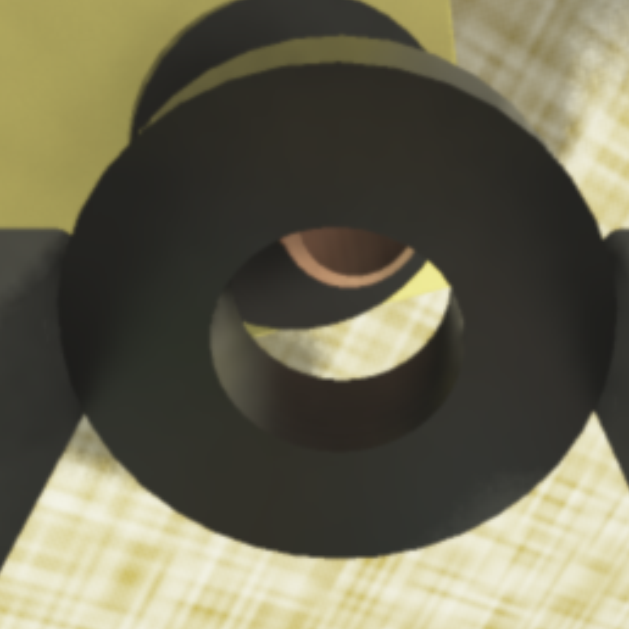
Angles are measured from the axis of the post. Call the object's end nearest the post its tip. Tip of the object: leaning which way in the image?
Right
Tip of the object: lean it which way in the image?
Left
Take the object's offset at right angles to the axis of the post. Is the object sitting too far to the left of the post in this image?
Yes
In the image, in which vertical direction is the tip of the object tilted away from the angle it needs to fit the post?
Up
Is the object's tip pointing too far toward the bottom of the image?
No
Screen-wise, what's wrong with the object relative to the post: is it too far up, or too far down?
It's too far down on the screen.
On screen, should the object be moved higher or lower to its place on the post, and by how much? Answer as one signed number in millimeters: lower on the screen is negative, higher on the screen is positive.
+5.8 mm
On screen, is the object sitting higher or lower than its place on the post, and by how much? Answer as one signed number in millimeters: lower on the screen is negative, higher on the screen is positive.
-5.8 mm
